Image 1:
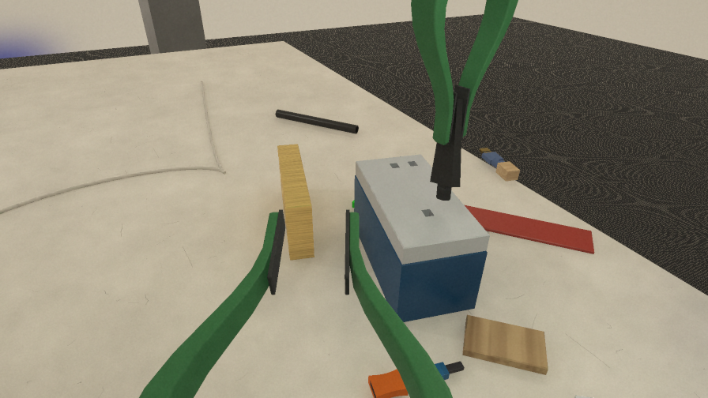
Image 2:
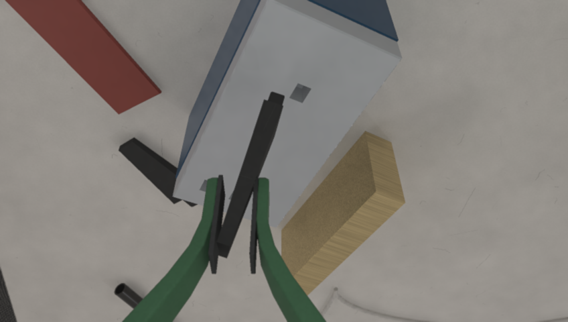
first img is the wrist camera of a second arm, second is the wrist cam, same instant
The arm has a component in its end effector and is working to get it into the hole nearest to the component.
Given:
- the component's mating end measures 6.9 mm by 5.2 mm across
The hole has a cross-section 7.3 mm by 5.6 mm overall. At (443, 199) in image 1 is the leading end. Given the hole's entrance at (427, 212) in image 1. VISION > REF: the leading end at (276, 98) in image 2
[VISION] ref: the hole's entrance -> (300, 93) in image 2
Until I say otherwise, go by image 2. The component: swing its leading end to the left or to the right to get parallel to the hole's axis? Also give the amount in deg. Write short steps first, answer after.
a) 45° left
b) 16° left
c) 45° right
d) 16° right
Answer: Leading end at (276, 98)
50 mm back along its center line: (231, 223)
If it were straight, that would be at (274, 204)
The difference has a component of 46.0 px to the left
At about 3.41 px/mm, that's 46.0 / 3.41 = 13.5 mm
Its tail end leans asin(13.5 / 50) = 16° that way, so its leading end points to the right
=> b
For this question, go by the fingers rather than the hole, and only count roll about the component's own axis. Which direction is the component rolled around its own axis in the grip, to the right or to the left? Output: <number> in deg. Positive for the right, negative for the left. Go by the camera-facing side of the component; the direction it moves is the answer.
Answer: 10
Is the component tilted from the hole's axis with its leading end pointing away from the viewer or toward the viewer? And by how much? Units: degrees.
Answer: Toward, 14°
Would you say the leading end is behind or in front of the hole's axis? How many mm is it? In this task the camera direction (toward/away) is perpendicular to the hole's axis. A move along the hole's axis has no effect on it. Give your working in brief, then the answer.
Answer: Image 2: leading end at (276, 98), hole at (300, 93)
Image 1: leading end at (443, 199), hole at (427, 212)
Let g be the gap along the axis, d the offset away from image 2's camera, and s the offset to the right in image 2
s ≈ -8.5 mm
In image 2 it looks 1.4 mm out along the axis: 0.59 g + 0.81 d + 0.03 s = 1.4
In image 1 it looks 9.1 mm out along the axis: 0.83 g + 0.34 d - 0.44 s = 9.1
Solving: g = 8.0 mm, d = -3.8 mm
=> In front, 3.8 mm
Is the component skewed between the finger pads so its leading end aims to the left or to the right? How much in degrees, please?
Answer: Right, 15°
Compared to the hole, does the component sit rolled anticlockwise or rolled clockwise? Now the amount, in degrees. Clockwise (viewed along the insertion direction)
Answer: Anticlockwise, 14°
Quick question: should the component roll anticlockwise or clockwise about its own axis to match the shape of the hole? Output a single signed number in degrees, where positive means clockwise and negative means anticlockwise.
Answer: 14
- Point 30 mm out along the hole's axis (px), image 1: (433, 169)
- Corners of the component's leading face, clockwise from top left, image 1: (436, 198), (442, 198), (449, 200), (443, 200)
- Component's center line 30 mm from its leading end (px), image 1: (448, 149)
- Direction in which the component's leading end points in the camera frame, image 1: [-0.06, 0.98, 0.20]
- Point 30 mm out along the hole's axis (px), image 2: (302, 147)
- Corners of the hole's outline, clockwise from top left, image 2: (297, 83), (311, 88), (302, 103), (289, 97)
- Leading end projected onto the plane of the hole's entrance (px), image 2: (277, 85)
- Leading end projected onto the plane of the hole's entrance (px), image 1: (441, 210)
